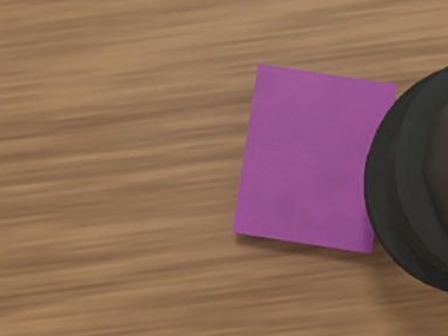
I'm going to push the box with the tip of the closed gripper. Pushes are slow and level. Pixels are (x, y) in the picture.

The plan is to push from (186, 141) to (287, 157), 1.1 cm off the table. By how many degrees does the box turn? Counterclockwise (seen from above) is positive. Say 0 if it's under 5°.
0
